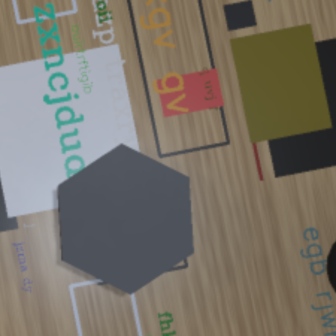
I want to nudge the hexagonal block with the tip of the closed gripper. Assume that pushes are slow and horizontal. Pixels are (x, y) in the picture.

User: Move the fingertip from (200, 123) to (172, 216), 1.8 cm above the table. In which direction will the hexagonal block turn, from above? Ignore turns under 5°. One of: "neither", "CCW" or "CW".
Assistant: CW
